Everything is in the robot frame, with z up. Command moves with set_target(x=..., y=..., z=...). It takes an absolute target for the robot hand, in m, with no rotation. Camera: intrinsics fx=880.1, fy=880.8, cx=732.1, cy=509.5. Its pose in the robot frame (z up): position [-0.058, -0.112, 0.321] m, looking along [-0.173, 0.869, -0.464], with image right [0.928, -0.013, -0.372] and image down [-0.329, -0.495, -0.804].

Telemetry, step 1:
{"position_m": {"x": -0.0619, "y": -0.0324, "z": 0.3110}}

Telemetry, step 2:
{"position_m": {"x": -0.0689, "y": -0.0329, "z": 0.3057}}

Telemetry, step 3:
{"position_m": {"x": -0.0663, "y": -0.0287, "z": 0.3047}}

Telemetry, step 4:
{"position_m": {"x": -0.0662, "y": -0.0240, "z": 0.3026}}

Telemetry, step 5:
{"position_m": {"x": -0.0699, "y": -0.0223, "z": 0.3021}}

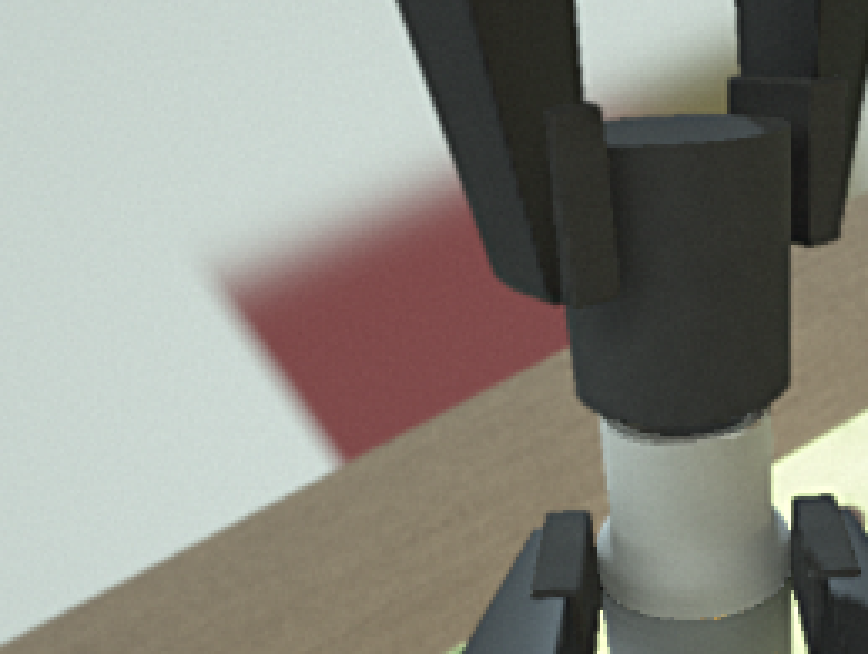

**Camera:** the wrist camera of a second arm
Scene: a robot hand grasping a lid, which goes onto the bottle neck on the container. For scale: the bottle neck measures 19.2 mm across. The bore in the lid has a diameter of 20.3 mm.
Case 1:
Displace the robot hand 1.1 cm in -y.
set_target(x=-0.0699, y=-0.0333, z=0.3021)

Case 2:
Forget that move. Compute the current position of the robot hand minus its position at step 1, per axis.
{"x": -0.0080, "y": 0.0101, "z": -0.0089}

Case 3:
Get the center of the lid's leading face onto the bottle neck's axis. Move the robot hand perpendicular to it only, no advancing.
set_target(x=-0.0699, y=-0.0223, z=0.3021)
